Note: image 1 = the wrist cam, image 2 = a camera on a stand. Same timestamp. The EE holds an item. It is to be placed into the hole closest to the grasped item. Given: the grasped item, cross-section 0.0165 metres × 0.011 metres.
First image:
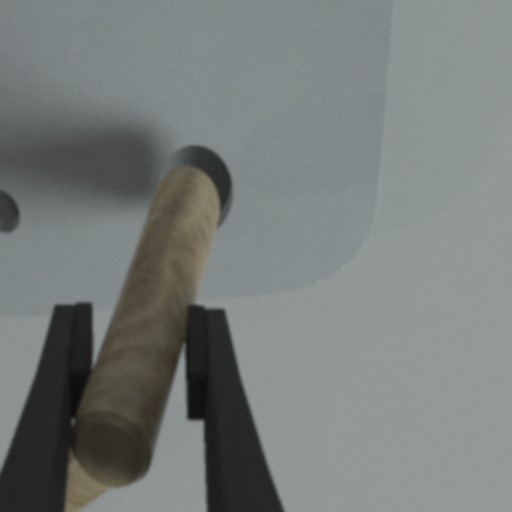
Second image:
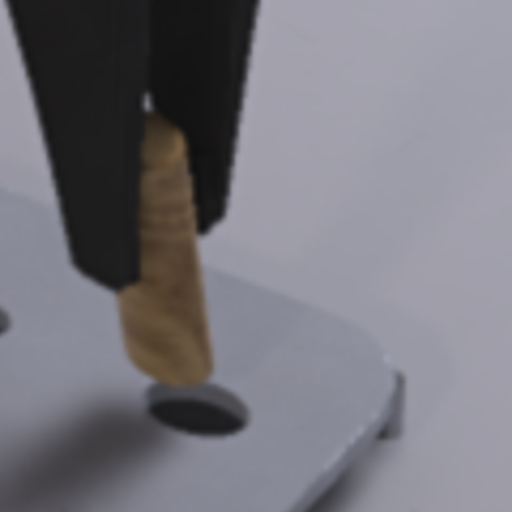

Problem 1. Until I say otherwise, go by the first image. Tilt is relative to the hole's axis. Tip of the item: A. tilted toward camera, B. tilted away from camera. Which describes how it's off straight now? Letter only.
A

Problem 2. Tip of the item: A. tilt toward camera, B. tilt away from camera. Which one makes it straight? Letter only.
B

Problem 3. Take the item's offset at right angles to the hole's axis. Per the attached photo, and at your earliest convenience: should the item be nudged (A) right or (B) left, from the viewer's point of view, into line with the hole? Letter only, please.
A

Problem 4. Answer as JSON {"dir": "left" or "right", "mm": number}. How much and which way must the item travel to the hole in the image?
{"dir": "right", "mm": 1.6}

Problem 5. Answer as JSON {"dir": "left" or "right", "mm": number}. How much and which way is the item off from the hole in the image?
{"dir": "left", "mm": 1.6}

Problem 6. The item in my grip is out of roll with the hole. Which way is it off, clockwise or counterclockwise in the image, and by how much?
Clockwise, by 8°.

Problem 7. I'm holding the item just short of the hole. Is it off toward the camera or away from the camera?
It's off toward the camera.

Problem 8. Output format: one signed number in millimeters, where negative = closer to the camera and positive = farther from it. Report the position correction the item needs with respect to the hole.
3.8

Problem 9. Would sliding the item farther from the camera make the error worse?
No

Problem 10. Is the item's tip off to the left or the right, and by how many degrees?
The right, 13°

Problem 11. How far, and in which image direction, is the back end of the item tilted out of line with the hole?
13° to the left

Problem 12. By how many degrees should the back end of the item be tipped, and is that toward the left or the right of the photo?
13°, toward the right.
